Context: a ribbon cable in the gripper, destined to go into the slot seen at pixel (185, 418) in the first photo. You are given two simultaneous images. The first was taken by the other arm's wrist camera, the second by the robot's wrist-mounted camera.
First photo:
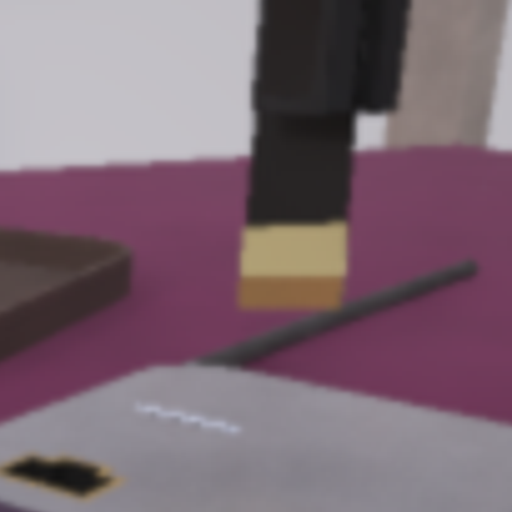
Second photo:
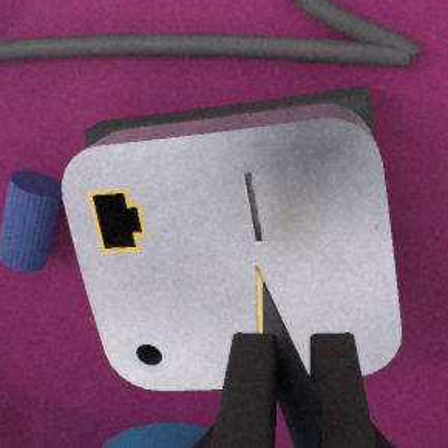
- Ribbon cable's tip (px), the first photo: (287, 308)
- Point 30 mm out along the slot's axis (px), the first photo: (205, 190)
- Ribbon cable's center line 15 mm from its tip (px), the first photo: (298, 185)
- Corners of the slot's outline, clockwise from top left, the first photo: (134, 408), (139, 406), (238, 429), (233, 431)
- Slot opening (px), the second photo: (253, 208)
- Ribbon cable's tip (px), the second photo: (257, 303)
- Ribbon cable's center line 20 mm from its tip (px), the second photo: (273, 345)
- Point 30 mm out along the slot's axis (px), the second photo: (232, 274)
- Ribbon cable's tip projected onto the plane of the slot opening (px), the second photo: (265, 264)
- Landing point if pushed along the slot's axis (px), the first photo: (273, 438)
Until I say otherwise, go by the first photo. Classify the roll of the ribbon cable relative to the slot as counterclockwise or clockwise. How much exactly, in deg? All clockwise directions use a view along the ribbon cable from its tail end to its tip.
8° clockwise
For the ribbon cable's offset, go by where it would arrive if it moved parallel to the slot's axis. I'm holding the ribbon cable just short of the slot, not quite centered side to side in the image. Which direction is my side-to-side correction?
Leftward.
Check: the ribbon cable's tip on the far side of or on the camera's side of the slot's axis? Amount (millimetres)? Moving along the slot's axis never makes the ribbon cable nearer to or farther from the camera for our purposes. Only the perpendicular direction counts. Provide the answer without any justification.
5.2 mm to the camera's side
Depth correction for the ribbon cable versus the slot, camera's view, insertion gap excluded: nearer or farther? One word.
farther
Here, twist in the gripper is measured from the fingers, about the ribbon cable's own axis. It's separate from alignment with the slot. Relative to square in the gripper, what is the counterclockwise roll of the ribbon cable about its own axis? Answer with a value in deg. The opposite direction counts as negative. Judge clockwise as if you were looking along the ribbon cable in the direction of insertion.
1
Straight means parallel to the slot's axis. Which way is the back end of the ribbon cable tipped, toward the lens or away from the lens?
Away from the lens
